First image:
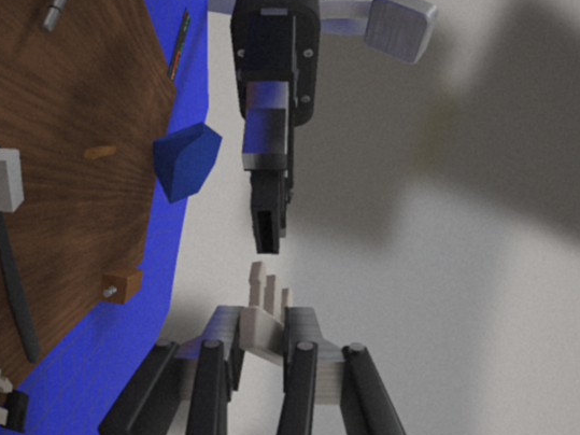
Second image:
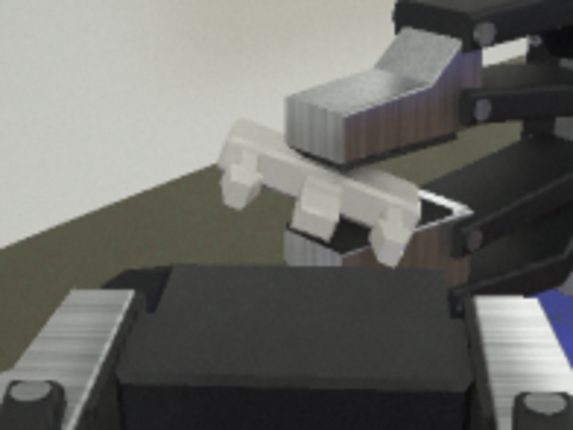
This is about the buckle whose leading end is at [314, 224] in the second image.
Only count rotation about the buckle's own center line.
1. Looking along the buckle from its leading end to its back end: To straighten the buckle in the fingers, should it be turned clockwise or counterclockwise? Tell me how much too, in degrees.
counterclockwise, 21°
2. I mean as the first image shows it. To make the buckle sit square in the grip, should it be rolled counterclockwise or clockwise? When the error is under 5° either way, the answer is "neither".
clockwise
